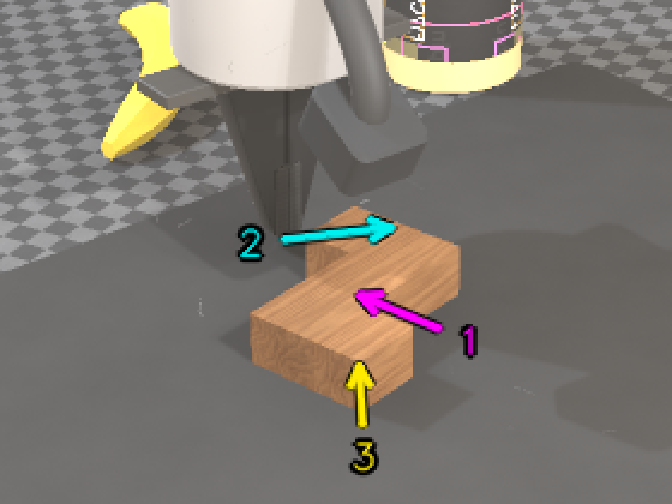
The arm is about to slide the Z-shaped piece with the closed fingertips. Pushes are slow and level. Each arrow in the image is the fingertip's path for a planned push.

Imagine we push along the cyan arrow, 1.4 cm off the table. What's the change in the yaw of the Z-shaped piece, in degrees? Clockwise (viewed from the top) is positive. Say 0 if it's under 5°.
18
